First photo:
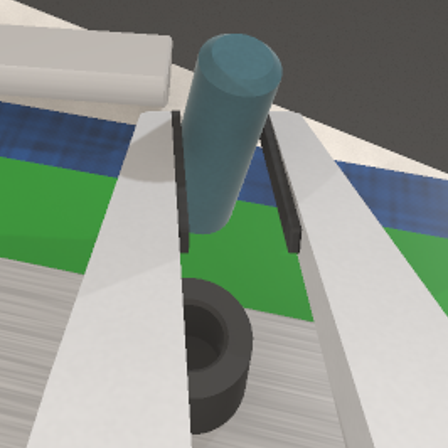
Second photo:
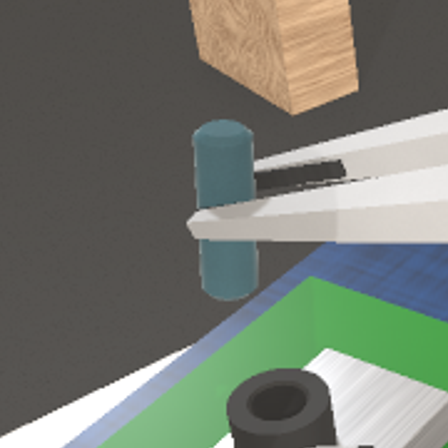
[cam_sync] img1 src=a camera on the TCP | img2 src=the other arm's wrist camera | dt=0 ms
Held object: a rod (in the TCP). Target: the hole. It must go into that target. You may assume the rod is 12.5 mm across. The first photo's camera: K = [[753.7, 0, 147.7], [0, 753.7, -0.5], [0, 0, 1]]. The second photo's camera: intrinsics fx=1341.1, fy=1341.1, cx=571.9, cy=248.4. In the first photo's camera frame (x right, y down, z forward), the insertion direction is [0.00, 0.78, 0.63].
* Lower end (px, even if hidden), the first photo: x=196, y=208
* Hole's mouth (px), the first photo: x=190, y=334
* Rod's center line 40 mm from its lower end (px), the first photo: x=242, y=57
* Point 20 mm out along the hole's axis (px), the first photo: x=194, y=279
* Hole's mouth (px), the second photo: x=278, y=400
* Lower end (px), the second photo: x=230, y=290
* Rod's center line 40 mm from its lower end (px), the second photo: x=222, y=130
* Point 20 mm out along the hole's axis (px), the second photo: x=266, y=334
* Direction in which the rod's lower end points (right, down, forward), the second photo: [-0.08, 0.88, 0.47]
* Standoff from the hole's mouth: 0.031 m
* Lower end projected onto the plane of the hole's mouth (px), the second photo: x=250, y=394
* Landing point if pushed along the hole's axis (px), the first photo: x=190, y=298
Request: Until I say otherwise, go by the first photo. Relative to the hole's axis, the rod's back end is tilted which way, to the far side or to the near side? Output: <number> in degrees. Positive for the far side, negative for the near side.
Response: -2.9
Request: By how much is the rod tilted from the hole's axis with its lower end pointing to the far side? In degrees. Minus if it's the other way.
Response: 2.9
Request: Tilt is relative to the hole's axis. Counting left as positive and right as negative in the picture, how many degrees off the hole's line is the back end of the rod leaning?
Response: -7.5°
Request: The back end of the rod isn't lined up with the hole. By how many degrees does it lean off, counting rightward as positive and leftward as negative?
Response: +7.5°
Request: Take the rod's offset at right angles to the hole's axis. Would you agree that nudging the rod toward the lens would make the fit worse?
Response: No
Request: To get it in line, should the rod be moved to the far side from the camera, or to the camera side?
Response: To the camera side, 8 mm.
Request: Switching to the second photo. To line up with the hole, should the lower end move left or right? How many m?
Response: Right, 0.006 m
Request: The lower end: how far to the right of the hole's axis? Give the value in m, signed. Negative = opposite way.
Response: -0.006
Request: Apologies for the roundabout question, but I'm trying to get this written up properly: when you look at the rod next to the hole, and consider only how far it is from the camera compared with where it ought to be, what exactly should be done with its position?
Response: Move it closer to the camera
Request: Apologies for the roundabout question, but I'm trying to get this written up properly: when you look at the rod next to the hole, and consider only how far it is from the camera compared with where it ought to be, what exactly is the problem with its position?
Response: It's too far from the camera
